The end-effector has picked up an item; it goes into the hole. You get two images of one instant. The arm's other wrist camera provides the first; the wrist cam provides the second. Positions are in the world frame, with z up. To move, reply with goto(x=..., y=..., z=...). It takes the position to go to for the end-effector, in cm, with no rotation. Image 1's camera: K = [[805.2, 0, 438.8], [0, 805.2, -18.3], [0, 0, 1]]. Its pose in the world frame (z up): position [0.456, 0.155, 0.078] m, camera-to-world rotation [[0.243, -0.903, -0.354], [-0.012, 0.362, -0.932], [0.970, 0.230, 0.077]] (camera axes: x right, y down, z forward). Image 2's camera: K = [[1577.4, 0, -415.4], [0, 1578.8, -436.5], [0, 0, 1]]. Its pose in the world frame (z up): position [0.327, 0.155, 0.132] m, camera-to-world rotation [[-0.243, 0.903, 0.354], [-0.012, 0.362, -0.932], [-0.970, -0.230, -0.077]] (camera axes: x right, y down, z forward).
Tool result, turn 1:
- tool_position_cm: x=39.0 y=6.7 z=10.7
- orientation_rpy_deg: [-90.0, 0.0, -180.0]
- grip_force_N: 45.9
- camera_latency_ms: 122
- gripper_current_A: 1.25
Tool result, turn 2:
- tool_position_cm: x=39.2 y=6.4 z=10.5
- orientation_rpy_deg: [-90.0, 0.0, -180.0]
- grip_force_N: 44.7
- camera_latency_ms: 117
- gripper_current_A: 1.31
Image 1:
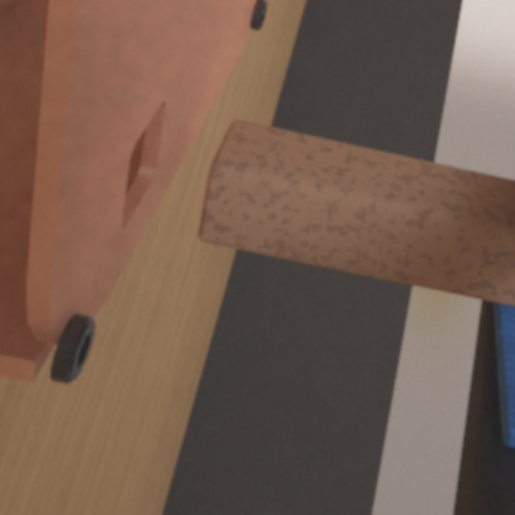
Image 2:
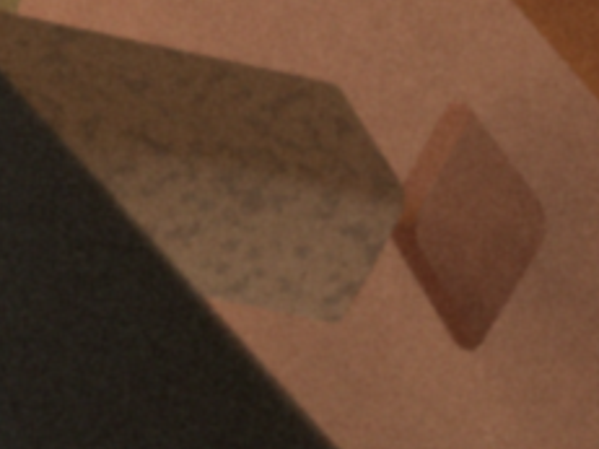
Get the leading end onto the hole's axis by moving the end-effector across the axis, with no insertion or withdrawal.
goto(x=39.2, y=6.4, z=10.5)
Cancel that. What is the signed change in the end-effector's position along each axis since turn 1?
x=0.2 y=-0.3 z=-0.2
